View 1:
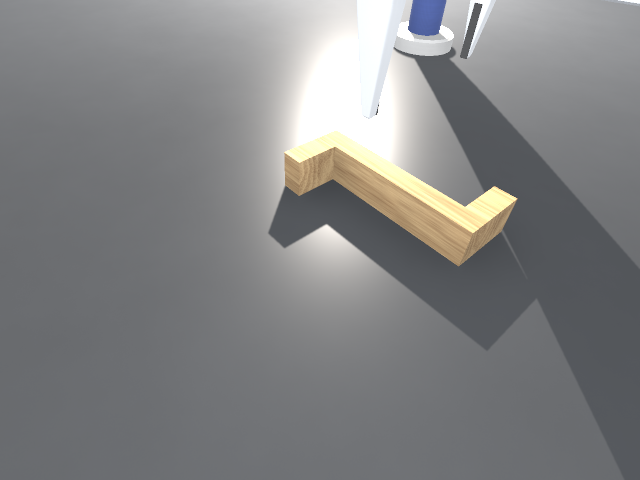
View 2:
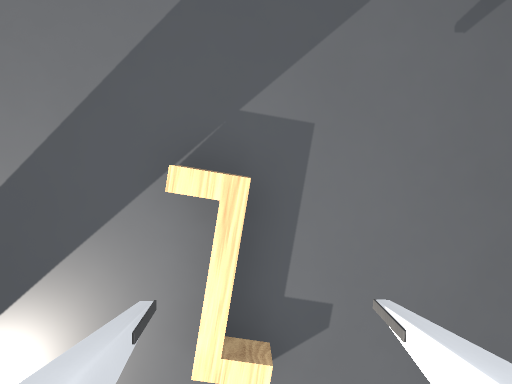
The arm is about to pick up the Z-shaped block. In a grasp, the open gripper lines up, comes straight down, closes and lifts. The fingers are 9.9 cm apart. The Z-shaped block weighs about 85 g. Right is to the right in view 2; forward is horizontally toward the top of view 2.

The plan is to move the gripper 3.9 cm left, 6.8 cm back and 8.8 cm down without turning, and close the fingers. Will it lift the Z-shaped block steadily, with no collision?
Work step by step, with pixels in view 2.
Open fingertips: (136, 347) and (272, 346)
Their height above the table: 3.0 cm
Way in: clear.
The fingers overlap it by 0.3 cm from their tips.
Width at the pads: 1.9 cm
Once gripped, the pads press on it about 10° from head-on.
Weight: about 85 g
Center of mass: (221, 273), 5.1 cm horizontally from the middle of where it's gripped
The pads can hold that.
Answer: Yes

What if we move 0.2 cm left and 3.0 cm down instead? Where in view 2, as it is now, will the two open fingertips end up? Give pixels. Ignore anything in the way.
(167, 282) and (348, 281)

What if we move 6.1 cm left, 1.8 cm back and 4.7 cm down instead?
(74, 302) and (242, 301)

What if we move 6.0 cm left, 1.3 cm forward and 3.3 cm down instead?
(60, 258) and (243, 257)

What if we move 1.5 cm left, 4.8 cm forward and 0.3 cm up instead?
(117, 199) and (345, 200)
